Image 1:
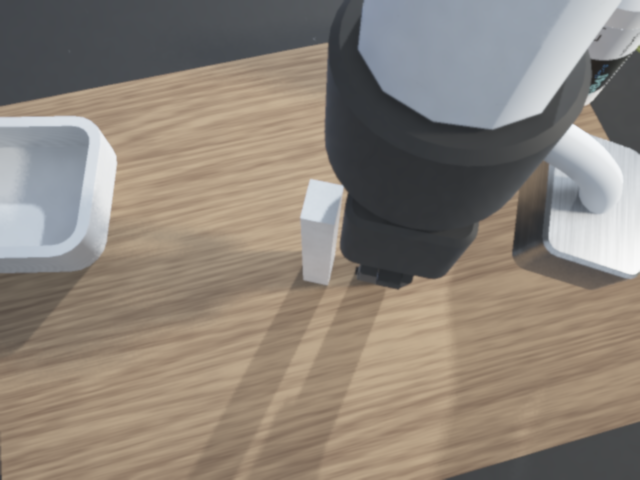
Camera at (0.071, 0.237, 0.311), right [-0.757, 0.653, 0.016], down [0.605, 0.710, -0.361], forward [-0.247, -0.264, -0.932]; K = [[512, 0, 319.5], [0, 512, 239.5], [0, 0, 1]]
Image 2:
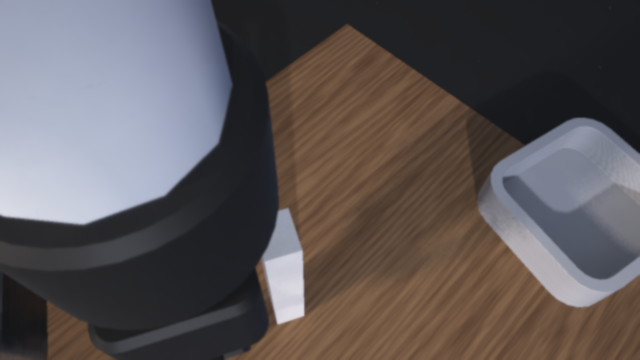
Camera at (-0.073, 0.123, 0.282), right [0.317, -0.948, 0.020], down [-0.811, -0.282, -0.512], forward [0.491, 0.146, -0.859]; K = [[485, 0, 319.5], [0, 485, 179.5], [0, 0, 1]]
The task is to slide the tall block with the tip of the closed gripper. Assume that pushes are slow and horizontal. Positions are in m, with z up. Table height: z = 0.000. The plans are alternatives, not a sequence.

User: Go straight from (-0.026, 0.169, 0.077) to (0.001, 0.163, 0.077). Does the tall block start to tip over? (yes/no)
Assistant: yes

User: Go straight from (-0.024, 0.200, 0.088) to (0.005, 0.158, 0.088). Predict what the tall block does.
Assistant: It starts to tip over.
